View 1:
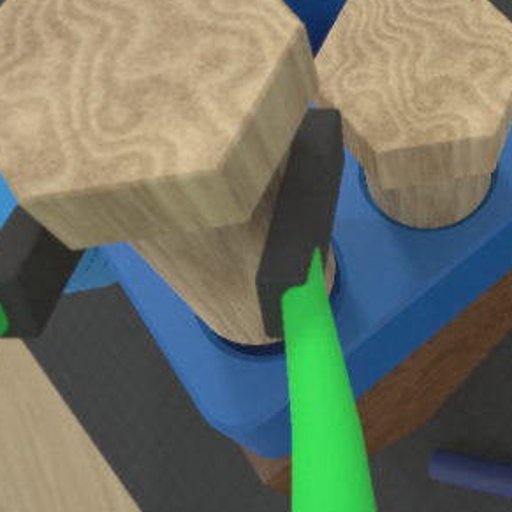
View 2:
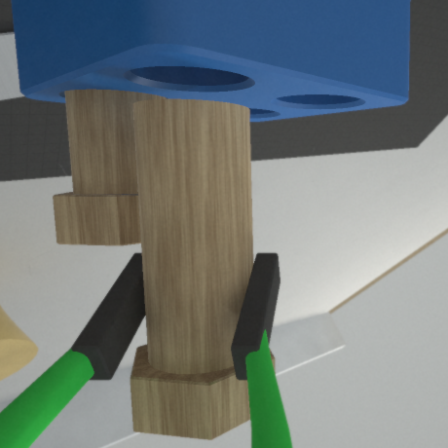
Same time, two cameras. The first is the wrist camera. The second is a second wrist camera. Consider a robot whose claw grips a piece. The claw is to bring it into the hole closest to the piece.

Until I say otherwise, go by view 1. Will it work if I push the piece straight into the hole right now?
Yes. It's lined up and straight, so slide it straight in.
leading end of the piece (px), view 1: (263, 272)
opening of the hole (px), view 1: (270, 283)
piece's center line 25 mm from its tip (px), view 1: (236, 227)
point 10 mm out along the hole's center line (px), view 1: (260, 268)
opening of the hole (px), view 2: (192, 80)
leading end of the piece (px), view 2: (193, 108)
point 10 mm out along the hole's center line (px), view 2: (193, 119)
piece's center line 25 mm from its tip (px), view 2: (197, 200)
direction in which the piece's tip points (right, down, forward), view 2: [0.00, -0.99, -0.13]
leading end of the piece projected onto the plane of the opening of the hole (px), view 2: (192, 80)
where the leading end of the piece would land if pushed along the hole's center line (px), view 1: (270, 282)
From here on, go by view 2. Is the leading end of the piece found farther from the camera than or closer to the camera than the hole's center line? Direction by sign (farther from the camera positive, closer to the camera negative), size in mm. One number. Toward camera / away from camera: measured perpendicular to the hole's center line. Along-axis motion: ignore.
0
